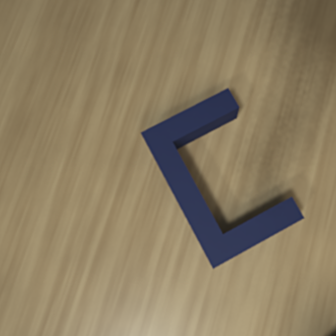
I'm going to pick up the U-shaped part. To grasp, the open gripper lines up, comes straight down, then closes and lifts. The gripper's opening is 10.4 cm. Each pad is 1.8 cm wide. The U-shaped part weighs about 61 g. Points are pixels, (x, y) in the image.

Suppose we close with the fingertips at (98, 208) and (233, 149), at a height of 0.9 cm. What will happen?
It's held firmly, and lifts cleanly.
